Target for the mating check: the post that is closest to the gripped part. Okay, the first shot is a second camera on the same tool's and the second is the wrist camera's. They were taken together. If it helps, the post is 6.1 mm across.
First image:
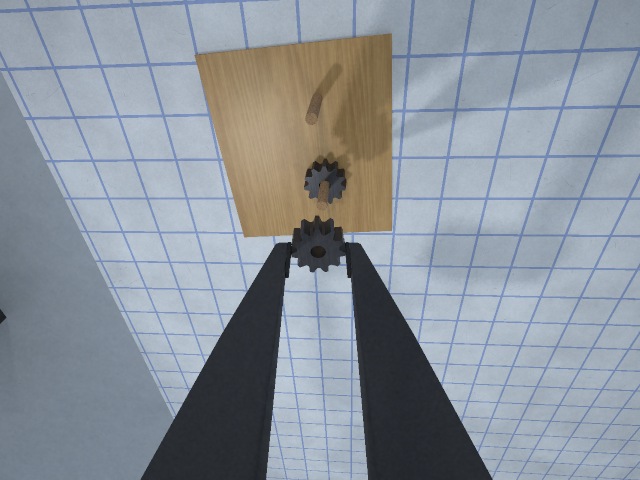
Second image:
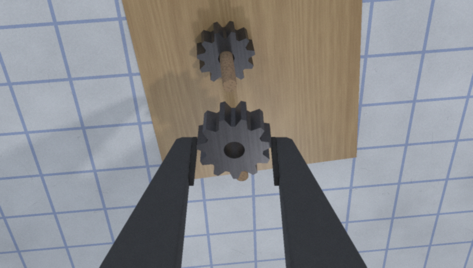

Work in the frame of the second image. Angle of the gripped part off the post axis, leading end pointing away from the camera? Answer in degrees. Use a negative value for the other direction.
0.5
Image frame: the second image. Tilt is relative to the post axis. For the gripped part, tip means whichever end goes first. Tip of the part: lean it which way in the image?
Left
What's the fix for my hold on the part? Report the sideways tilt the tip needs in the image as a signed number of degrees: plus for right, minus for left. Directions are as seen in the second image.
-4.4°
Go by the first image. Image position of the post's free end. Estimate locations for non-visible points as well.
(321, 206)
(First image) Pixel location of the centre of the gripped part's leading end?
(318, 237)
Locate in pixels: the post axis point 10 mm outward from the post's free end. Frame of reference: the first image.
(320, 215)
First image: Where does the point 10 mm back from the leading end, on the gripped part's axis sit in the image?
(318, 249)
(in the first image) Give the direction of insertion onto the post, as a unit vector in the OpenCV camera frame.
[0.08, -0.59, 0.81]
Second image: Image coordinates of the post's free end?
(229, 86)
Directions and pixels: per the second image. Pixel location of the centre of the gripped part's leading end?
(234, 130)
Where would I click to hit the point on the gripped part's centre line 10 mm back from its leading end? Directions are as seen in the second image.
(234, 147)
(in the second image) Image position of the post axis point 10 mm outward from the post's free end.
(231, 98)
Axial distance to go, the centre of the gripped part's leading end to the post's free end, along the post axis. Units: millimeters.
31.5 mm
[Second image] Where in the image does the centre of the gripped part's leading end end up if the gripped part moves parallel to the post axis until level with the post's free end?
(228, 86)
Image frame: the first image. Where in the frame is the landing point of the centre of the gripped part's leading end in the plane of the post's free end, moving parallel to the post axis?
(322, 205)
